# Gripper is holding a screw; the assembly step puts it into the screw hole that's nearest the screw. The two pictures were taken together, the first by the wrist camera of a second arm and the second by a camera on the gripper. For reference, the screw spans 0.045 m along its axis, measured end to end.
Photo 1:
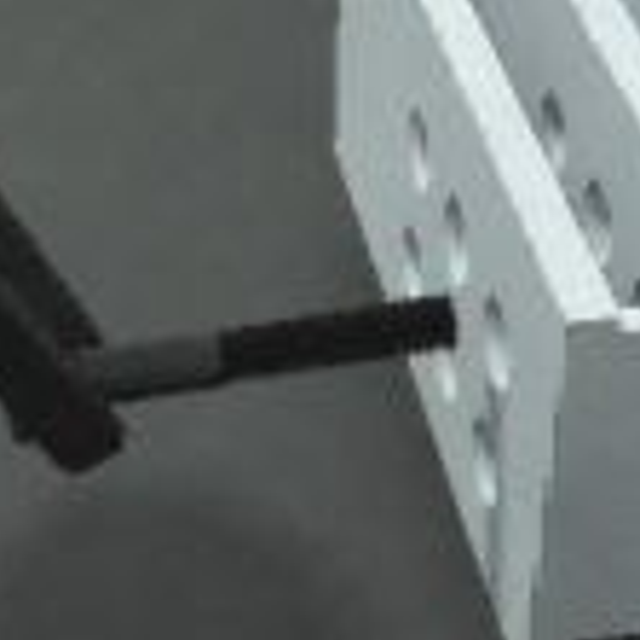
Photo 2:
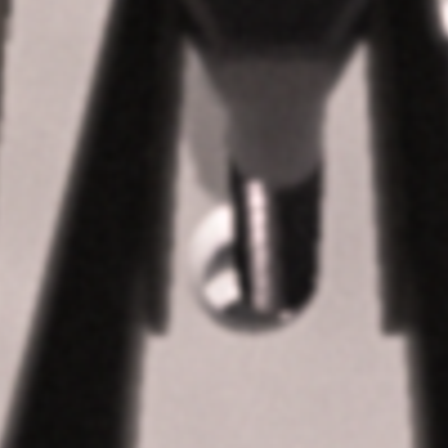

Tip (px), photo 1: [451, 320]
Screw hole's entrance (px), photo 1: [495, 342]
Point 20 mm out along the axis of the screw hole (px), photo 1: [295, 366]
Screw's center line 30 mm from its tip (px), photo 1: [151, 369]
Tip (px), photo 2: [277, 277]
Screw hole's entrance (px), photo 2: [253, 265]
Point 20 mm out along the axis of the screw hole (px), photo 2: [250, 169]
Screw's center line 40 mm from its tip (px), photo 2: [275, 11]
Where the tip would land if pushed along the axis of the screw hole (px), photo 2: [277, 295]
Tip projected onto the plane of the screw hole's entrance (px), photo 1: [493, 315]

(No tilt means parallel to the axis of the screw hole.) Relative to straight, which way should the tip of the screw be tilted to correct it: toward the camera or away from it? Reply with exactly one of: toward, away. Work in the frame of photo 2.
away

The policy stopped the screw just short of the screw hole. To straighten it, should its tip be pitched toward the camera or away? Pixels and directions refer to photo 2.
Its tip should be pitched away from the camera.

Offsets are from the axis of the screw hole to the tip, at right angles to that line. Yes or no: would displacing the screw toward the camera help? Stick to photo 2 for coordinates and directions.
No
